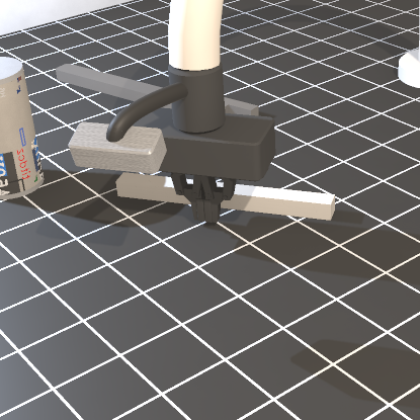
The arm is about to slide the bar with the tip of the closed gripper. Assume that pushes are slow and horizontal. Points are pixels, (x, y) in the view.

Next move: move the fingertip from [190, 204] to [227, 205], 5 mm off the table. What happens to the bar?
It slides along with almost no turn.
